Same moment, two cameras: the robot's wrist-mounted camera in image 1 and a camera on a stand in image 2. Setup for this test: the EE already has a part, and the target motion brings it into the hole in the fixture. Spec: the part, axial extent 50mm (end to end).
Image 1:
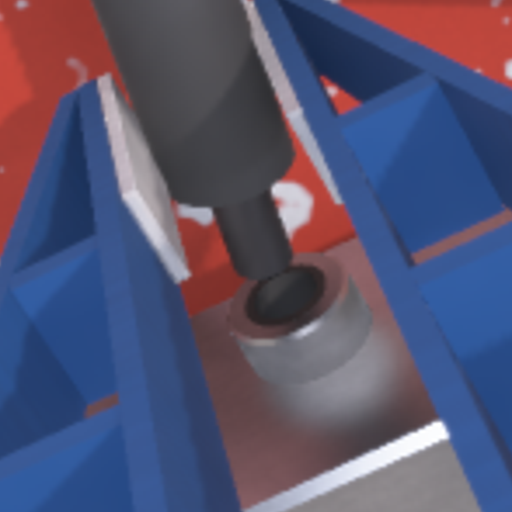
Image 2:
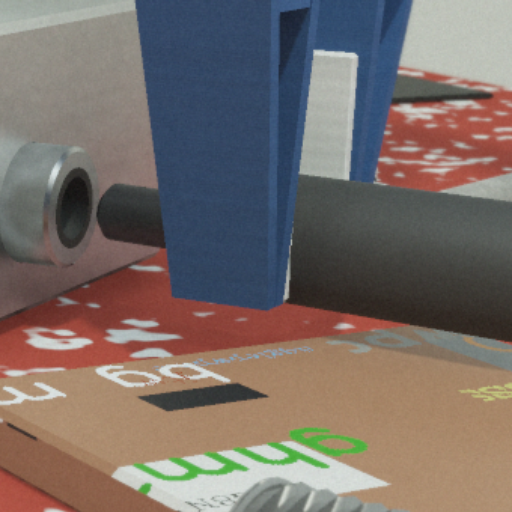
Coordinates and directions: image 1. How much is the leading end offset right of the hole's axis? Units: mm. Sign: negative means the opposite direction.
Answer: 0
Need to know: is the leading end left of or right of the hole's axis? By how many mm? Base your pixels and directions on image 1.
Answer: 0 mm
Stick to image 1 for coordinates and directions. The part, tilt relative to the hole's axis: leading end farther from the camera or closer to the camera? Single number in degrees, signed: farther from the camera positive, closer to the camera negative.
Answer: +1
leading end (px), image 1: [266, 267]
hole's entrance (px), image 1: [285, 294]
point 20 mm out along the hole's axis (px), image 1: [182, 125]
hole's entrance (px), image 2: [74, 208]
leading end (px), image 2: [108, 210]
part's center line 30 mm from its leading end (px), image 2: [390, 253]
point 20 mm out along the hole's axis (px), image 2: [268, 231]
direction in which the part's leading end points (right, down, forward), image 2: [-0.76, -0.17, 0.63]
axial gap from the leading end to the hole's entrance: 4 mm
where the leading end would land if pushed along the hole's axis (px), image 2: [75, 206]
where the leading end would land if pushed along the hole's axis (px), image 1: [283, 296]
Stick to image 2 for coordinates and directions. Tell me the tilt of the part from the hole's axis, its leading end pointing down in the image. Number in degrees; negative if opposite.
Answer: -1
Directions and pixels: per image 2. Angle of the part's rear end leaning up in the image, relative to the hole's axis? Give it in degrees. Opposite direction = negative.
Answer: -1
